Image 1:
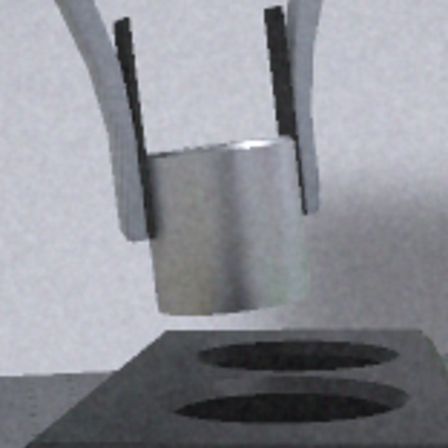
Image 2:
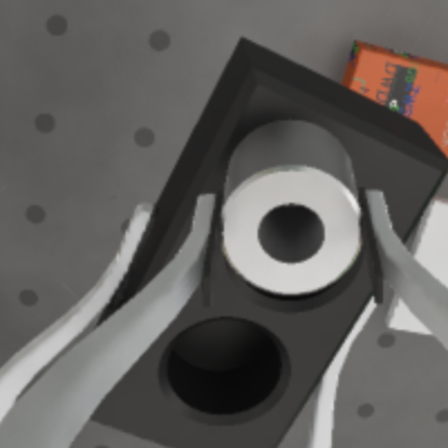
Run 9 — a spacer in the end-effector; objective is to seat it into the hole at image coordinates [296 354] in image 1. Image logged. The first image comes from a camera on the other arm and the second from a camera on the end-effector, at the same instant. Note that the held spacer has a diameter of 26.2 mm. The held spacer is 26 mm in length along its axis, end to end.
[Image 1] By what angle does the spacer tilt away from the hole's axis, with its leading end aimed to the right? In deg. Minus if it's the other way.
6

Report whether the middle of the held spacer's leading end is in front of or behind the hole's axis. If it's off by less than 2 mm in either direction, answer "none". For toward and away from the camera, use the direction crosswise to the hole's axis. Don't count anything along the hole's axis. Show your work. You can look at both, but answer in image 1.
Image 1: leading end at (234, 300), hole at (296, 354)
Image 2: leading end at (290, 179), hole at (295, 251)
Let g be the gap along the axis, d the offset away from image 1's camera, and s the offset to the right in image 1
s ≈ -9.9 mm
In image 1 it looks 9.3 mm out along the axis: 0.99 g + 0.15 d = 9.3
In image 2 it looks -14.8 mm out along the axis: 0.46 g - 0.7 d + 0.55 s = -14.8
Solving: g = 6.7 mm, d = 17.8 mm
=> behind

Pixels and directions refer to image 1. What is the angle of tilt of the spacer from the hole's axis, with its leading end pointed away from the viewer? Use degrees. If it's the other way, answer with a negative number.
3
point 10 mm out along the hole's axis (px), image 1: (295, 290)
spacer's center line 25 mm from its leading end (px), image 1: (216, 153)
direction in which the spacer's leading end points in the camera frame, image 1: [0.12, 0.98, 0.18]
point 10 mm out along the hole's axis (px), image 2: (301, 271)
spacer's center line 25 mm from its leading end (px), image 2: (291, 230)
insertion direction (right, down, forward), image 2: [-0.11, -0.35, 0.93]
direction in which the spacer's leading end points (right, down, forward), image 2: [0.01, -0.36, 0.93]
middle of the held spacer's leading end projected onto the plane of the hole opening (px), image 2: (286, 167)
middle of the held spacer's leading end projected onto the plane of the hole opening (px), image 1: (235, 340)
